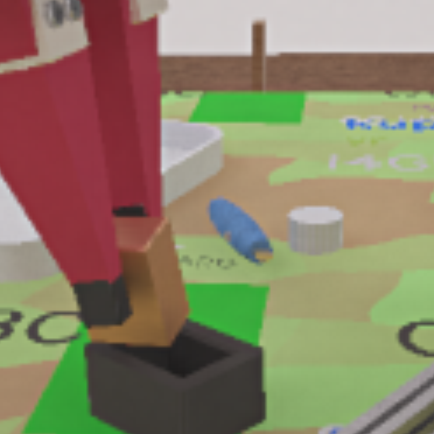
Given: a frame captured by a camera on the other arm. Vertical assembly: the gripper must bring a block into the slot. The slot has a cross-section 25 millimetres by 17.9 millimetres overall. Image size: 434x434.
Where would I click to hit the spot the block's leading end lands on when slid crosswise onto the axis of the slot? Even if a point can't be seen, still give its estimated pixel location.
[172, 329]
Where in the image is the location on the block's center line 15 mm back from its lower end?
[128, 278]
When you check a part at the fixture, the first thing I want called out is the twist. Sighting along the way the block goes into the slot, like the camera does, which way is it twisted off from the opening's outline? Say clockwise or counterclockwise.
counterclockwise
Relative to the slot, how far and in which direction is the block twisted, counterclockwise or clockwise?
It's twisted 23° counterclockwise.
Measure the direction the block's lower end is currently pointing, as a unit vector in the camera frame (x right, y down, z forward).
[0.20, 0.79, 0.58]
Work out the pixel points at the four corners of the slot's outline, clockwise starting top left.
[114, 345], [165, 323], [234, 350], [182, 375]
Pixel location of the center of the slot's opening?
[173, 348]
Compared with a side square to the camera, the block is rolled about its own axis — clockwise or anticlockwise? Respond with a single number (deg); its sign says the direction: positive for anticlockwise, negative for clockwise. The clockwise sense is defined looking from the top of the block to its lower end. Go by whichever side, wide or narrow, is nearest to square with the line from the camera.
-31
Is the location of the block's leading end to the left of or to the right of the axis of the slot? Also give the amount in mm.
7.9 mm left
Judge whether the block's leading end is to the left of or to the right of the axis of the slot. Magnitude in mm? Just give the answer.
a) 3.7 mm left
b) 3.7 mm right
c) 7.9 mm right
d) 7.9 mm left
d
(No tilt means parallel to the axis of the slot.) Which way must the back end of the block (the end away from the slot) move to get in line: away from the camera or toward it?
Away from the camera
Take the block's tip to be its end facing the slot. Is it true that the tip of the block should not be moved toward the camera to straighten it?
No
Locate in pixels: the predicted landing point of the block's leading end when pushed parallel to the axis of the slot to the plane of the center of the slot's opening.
[142, 346]
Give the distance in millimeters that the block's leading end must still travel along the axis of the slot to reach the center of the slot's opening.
5.2 mm
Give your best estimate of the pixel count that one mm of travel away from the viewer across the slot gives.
1.7
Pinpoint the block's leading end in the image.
[141, 328]
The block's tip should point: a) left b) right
a
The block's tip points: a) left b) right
b
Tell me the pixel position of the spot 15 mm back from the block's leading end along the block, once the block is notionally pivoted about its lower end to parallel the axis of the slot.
[138, 272]
